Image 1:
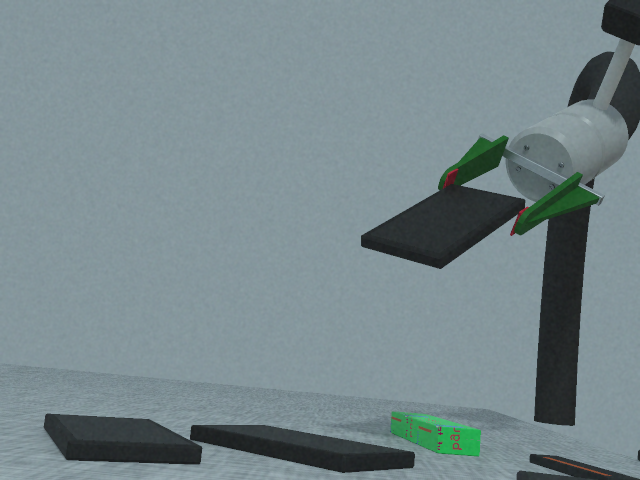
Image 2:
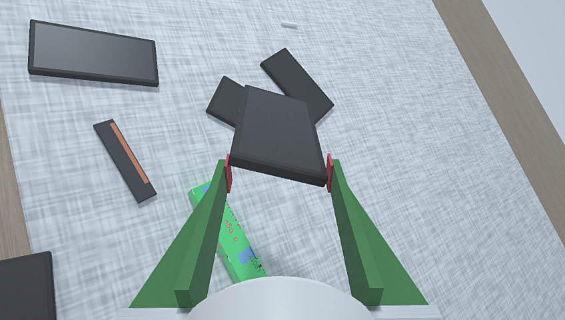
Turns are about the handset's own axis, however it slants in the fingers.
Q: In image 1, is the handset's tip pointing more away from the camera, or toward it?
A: toward
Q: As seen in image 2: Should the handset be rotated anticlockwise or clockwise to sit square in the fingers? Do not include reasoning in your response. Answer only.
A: anticlockwise
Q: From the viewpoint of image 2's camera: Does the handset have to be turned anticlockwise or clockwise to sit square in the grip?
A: anticlockwise
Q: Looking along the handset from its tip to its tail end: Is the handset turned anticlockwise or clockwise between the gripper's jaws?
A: anticlockwise
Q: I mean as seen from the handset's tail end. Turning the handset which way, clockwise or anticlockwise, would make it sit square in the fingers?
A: anticlockwise
